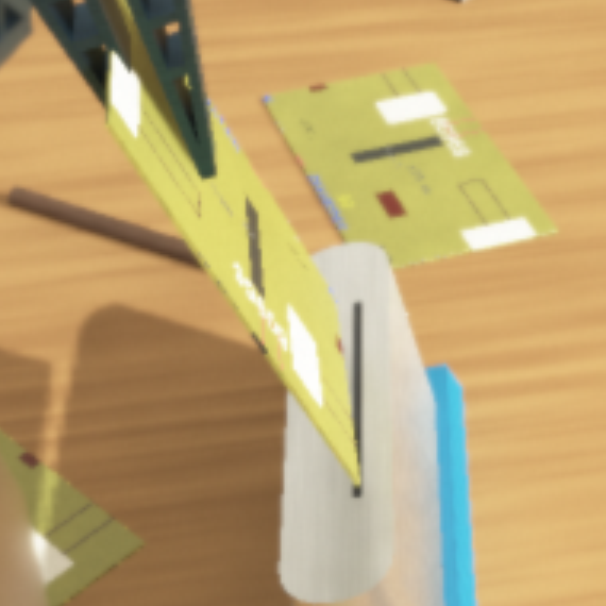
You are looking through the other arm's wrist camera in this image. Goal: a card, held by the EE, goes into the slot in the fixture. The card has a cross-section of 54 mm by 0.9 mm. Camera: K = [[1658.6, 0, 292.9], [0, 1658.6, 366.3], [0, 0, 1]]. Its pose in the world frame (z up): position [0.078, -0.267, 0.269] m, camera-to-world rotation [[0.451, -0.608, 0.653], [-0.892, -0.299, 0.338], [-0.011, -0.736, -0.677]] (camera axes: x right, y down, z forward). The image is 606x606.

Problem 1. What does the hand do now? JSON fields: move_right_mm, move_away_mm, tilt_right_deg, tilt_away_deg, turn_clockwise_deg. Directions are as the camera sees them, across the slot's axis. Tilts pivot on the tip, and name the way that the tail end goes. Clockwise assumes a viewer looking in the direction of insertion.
{"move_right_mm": 1.7, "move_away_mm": 5.4, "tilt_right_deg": 10, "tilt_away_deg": -2, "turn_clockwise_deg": 6}
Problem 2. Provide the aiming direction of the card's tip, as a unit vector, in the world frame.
[0.20, -0.39, -0.90]
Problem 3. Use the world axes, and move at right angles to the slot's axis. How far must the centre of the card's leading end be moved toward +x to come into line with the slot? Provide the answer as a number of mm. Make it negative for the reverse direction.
5.3
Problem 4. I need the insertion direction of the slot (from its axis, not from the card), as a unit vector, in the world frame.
[0.12, -0.25, -0.96]
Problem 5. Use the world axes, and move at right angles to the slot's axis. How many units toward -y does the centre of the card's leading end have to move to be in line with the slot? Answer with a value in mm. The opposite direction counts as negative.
-2.1
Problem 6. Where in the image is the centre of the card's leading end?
[345, 386]
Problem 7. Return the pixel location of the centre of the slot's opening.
[357, 393]
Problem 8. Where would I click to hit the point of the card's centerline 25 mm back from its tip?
[285, 296]
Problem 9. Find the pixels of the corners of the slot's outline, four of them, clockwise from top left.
[353, 303], [362, 301], [362, 495], [351, 497]
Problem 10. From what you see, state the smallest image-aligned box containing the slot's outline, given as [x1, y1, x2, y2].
[351, 301, 362, 497]
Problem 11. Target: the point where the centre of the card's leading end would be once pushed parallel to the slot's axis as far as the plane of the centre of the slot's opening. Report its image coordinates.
[356, 414]
